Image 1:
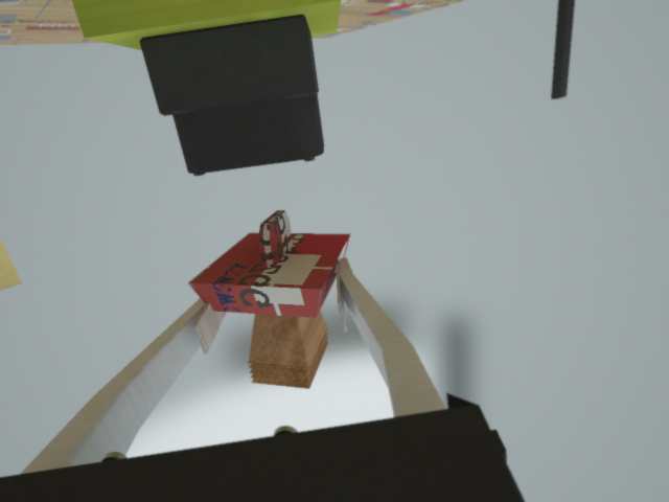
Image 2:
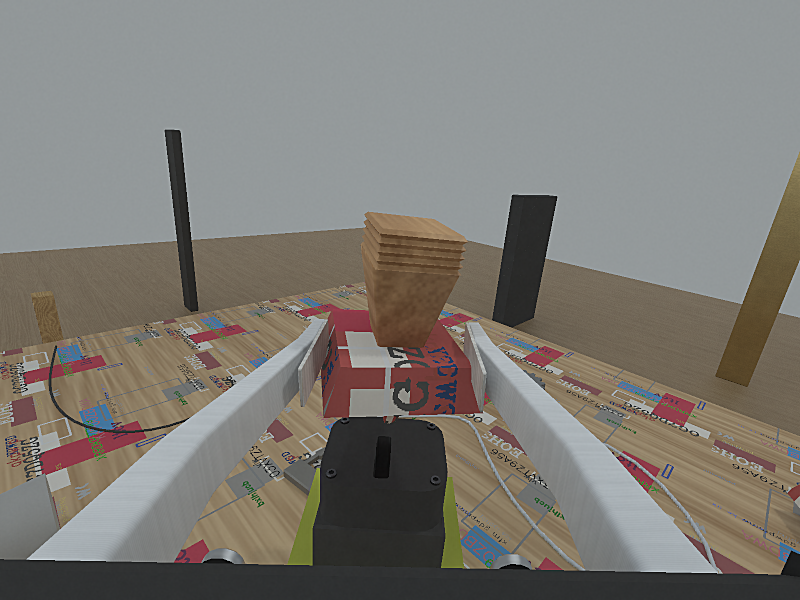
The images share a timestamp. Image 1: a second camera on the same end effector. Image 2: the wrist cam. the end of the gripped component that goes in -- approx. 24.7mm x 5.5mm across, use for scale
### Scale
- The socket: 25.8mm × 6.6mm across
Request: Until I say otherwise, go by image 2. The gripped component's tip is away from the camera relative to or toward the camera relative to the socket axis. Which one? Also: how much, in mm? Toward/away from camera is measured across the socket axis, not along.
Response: toward, 1 mm

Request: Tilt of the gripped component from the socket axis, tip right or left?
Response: left

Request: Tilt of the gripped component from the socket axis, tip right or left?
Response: left

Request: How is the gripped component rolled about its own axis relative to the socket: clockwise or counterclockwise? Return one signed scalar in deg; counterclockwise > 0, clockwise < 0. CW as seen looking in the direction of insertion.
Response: +14

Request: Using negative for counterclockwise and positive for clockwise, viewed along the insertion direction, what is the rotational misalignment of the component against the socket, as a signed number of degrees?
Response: -14°

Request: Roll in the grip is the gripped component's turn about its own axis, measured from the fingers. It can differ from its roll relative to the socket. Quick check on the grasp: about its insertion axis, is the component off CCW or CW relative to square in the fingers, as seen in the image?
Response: CCW

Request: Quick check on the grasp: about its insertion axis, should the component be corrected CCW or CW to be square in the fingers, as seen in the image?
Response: CW
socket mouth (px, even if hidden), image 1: [261, 158]
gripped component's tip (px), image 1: [273, 217]
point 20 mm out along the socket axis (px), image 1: [271, 206]
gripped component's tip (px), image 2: [385, 408]
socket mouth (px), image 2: [382, 455]
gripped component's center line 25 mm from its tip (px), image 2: [393, 353]
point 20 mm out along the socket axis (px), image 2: [385, 416]
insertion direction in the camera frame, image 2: [-0.08, 0.94, 0.33]
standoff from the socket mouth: 25 mm
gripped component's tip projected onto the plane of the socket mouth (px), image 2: [382, 457]
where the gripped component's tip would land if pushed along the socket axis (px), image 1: [262, 158]

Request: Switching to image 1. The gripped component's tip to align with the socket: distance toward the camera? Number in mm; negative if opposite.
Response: -1
